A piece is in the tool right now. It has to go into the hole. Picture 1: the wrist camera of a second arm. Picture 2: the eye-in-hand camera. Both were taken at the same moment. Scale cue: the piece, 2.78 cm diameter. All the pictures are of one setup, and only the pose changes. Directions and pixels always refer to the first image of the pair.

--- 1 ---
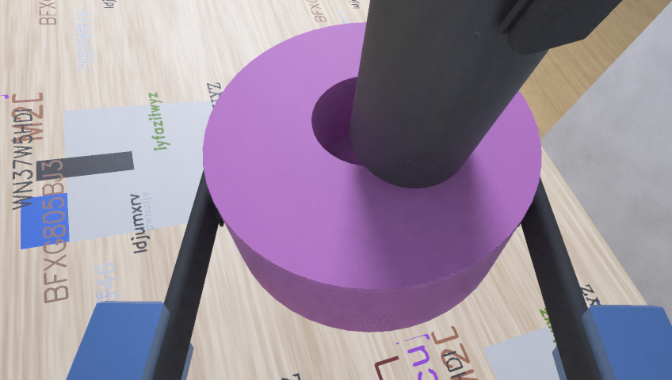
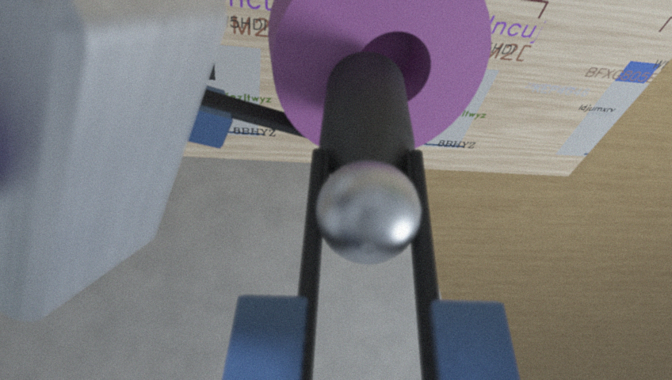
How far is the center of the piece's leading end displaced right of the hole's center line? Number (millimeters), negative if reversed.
9
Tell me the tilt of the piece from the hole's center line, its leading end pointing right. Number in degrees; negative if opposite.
-7
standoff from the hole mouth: 3 mm

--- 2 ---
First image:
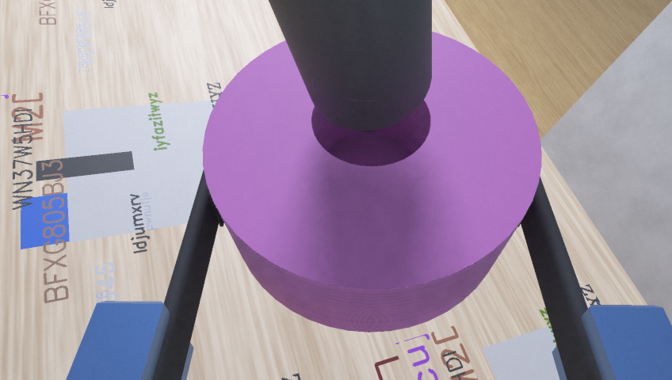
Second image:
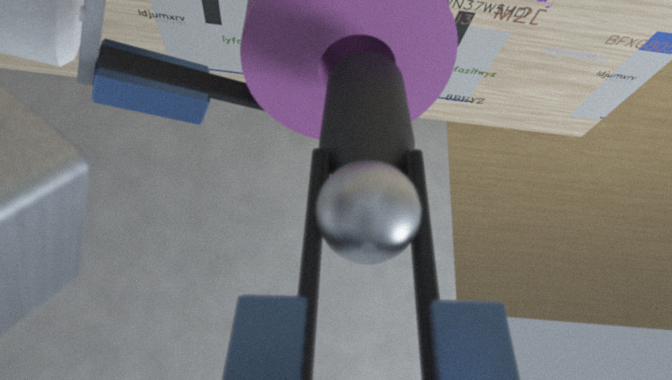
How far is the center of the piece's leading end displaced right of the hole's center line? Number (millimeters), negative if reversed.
-1
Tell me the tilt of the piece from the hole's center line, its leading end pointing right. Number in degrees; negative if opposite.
8
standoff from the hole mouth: 11 mm

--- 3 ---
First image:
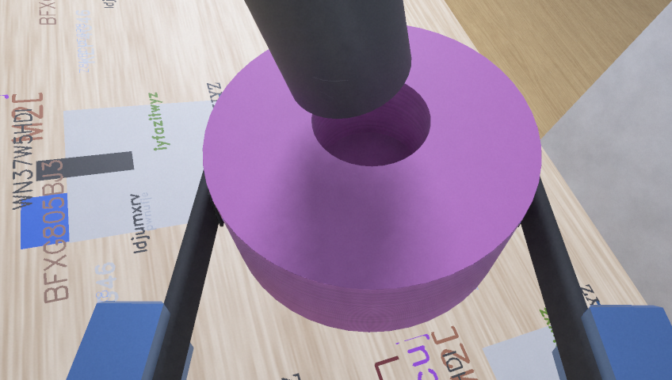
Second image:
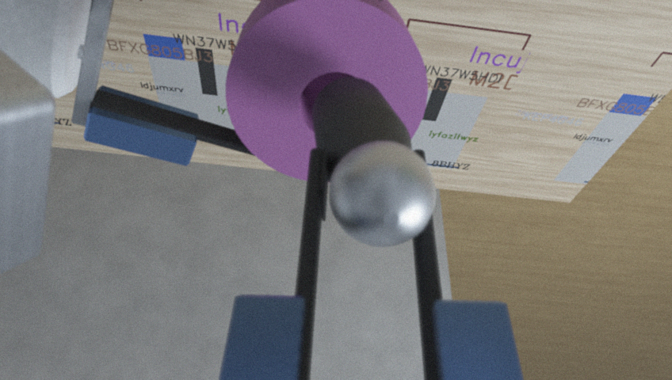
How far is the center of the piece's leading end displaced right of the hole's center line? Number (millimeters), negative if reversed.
-5
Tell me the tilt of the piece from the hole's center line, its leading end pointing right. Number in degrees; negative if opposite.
12
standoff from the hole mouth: 13 mm
